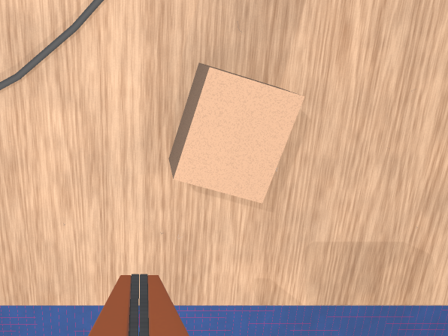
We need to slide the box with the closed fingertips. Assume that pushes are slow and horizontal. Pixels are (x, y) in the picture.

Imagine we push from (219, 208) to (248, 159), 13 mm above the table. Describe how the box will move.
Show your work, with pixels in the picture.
In the picture, it goes mostly up.
The center of mass is at (229, 130). Projected to the push's height, it's at (226, 127).
The push's line passes right of the center of mass.
Pushing up, right of the center of mass, turns it counterclockwise.
Answer: It slides, and turns counterclockwise by about 20° (seen from above).
